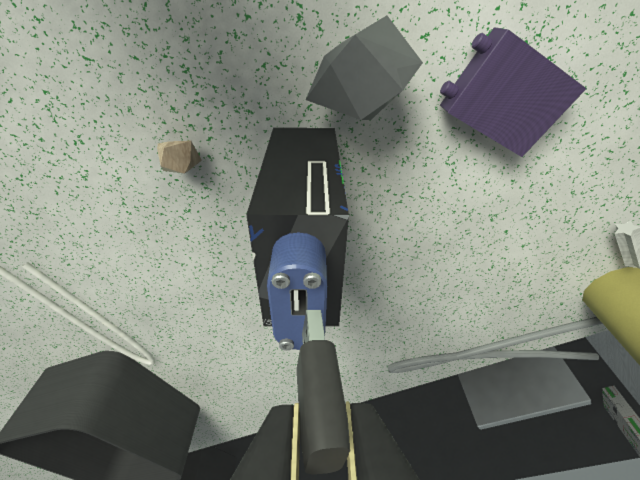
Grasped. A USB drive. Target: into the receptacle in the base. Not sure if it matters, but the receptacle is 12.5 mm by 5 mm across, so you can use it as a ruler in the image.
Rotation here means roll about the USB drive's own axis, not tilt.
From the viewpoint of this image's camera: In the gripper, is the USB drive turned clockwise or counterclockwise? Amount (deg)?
clockwise, 9°
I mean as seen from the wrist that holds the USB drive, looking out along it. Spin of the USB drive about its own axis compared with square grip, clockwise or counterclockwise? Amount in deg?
clockwise, 9°
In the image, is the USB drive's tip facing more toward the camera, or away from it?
away
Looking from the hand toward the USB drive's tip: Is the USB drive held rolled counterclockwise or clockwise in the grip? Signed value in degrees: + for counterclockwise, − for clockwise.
-9
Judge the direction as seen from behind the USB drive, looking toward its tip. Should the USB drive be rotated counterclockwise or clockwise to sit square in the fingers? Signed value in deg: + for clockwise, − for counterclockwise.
-9
